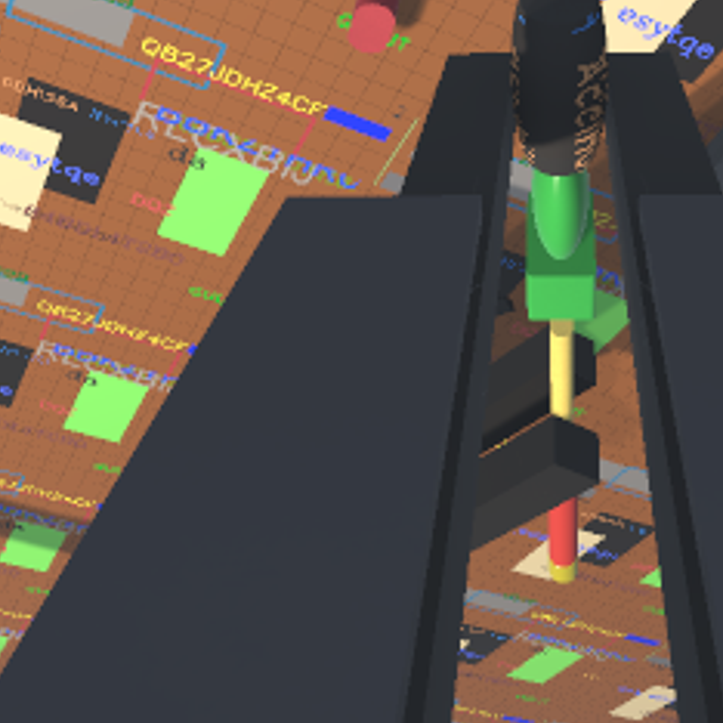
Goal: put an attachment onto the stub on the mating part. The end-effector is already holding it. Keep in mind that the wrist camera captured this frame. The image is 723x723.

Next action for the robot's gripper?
It's lined up and straight, so slide it straight on.
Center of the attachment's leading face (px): (561, 277)
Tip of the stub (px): (561, 311)
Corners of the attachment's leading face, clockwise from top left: (529, 236), (591, 236), (594, 320), (527, 321)
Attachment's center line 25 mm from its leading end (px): (560, 188)
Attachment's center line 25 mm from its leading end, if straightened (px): (560, 188)
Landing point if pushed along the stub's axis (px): (561, 311)
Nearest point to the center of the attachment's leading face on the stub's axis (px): (561, 277)
